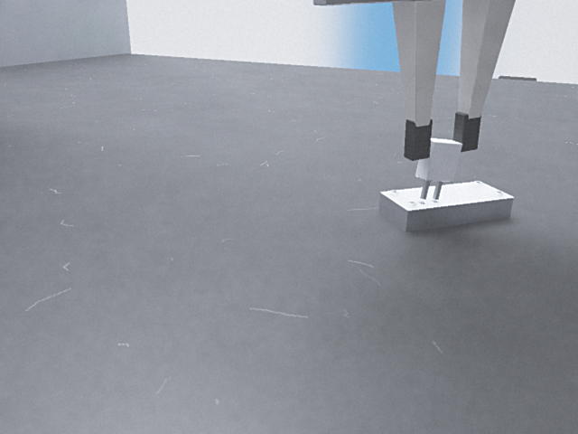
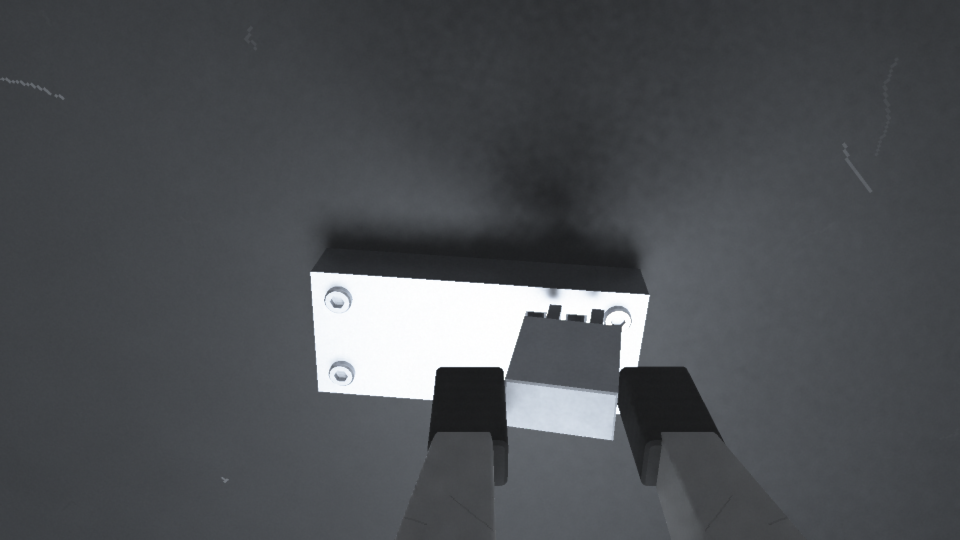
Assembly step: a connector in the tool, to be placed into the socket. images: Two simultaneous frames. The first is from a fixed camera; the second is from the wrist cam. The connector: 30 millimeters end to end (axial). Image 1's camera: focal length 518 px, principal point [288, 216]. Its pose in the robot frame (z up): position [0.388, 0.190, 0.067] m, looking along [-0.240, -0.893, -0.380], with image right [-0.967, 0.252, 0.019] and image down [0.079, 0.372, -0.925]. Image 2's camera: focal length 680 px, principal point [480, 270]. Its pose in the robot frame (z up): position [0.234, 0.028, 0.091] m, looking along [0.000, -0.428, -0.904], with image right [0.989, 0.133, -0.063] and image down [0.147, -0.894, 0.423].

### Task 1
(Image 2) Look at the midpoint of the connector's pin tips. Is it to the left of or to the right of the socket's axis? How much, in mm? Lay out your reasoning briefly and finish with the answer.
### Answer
Tip at [576, 312], socket at [555, 322]
Gap along the axis ≈ 3.5 mm
Pushed straight in, it lands at [575, 303]
Its miss has a component of 21.7 px right
Scale that way ≈ 5.1 px/mm
Offset = 21.7 / 5.1 = 4.3 mm
So: right, 4.3 mm
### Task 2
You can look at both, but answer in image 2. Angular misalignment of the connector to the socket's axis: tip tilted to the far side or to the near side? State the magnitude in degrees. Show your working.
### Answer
If it were straight, the connector would be seen about 29° from end-on
It's seen about 30° from end-on
Its rear end leans 30 - 29 = 1° to the far side, so its tip points to the near side
So: near side, 1°
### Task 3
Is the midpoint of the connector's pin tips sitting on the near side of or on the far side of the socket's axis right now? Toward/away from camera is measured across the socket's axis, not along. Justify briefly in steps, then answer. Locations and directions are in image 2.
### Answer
Image 2: tip at [576, 312], socket at [555, 322]
Image 1: tip at [429, 199], socket at [429, 201]
Let g be the gap along the axis, d the offset away from image 2's camera, and s the offset to the right in image 2
s ≈ 4.3 mm
In image 2 it looks -1.6 mm out along the axis: 0.49 g + 0.87 d - 0.03 s = -1.6
In image 1 it looks 1.4 mm out along the axis: 0.94 g + 0.23 d - 0.25 s = 1.4
Solving: g = 3.5 mm, d = -3.7 mm
So: near side
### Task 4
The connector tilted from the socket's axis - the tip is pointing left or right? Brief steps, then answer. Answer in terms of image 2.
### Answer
Tip at [576, 312]
30 mm back along its center line: [559, 409]
If it were straight, that would be at [589, 407]
The difference has a component of 30.3 px left
At about 6.62 px/mm, that's 30.3 / 6.62 = 4.6 mm
Its rear end leans asin(4.6 / 30) = 9° that way, so its tip points right
So: right
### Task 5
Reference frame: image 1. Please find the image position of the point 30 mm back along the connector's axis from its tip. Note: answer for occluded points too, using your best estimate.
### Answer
[442, 141]
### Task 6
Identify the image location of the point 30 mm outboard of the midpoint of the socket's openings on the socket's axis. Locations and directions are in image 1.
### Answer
[436, 146]
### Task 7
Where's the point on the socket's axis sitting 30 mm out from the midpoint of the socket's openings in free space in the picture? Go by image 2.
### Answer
[562, 415]
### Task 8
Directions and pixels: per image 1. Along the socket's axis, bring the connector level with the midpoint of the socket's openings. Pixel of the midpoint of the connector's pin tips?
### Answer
[428, 205]
